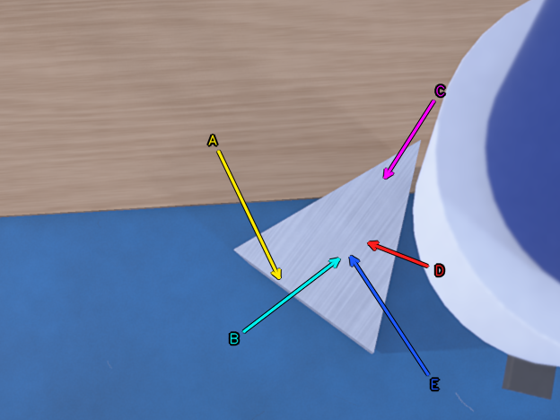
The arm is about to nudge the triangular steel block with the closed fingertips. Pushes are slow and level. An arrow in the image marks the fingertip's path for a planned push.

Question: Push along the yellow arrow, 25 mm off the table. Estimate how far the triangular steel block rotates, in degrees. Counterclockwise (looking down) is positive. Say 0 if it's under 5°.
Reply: 34
